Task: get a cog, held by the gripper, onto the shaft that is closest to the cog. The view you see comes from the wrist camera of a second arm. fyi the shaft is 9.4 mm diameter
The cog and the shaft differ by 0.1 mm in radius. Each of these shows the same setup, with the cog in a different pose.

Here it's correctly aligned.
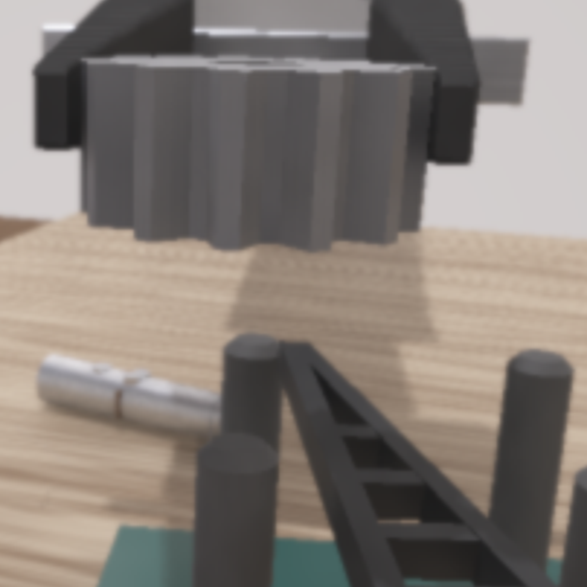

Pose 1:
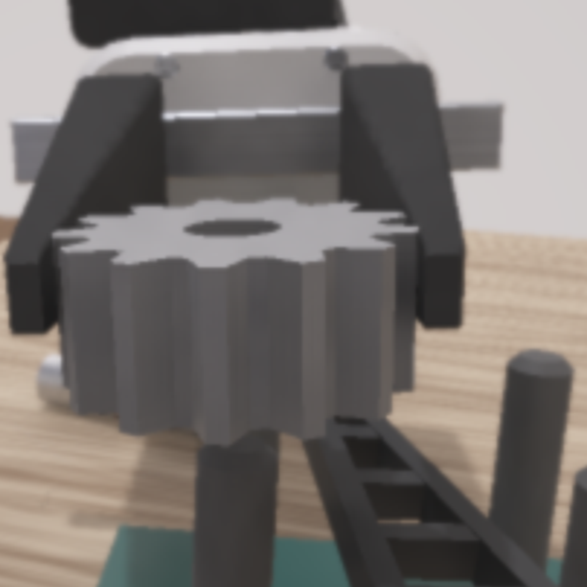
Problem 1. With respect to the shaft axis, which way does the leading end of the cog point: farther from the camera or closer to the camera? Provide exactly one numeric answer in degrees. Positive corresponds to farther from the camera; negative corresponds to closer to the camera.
0
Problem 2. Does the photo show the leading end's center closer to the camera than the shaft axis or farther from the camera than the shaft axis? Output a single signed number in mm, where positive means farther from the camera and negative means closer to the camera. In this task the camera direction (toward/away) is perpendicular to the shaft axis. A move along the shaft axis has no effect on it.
-8.2
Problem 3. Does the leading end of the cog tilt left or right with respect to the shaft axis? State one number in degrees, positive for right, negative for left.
4
